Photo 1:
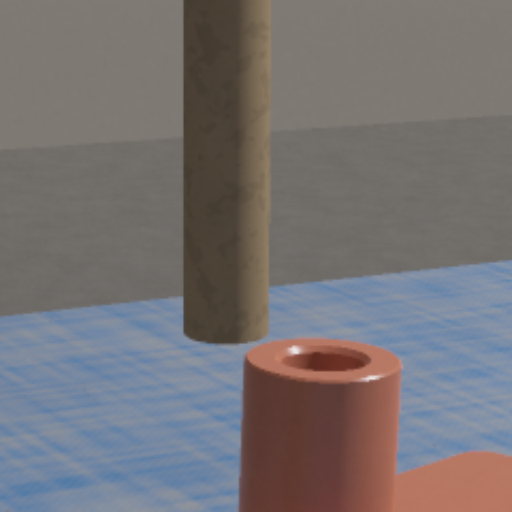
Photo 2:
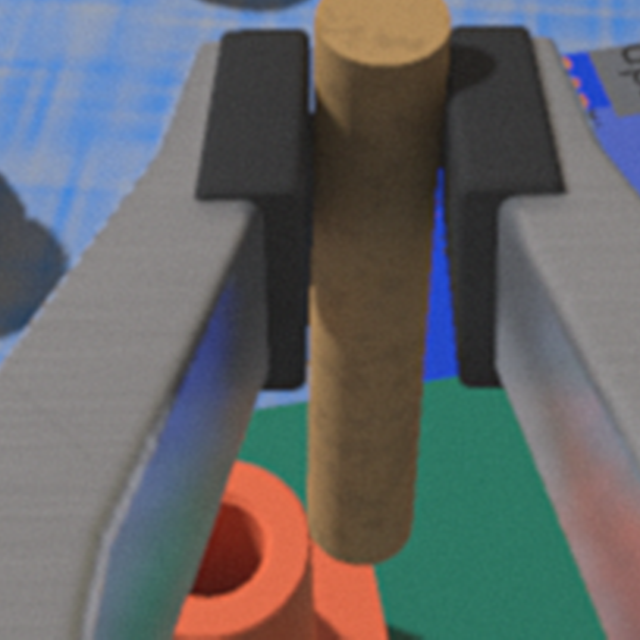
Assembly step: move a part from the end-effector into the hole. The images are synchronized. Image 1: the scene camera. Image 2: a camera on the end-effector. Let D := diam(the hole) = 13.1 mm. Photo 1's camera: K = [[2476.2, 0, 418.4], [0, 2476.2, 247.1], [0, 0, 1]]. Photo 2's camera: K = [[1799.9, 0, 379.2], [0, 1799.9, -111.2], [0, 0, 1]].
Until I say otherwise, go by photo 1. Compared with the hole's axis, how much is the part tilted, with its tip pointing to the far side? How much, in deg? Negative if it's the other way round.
1

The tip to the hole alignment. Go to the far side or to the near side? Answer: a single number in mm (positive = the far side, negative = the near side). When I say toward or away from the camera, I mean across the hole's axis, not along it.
10.5

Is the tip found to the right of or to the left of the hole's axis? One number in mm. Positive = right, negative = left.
-14.8

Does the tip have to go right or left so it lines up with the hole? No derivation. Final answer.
right
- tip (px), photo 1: (226, 332)
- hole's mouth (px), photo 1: (323, 358)
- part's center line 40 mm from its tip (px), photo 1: (227, 66)
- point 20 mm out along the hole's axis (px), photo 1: (328, 231)
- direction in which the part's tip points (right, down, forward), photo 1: [-0.02, 0.97, 0.25]
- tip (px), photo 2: (360, 518)
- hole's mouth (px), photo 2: (211, 544)
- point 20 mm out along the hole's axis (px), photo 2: (200, 445)
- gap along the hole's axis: 6.3 mm
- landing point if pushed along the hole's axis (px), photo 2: (361, 548)
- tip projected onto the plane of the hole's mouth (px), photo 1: (224, 373)

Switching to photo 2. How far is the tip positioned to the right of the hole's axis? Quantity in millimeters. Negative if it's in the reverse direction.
18.0
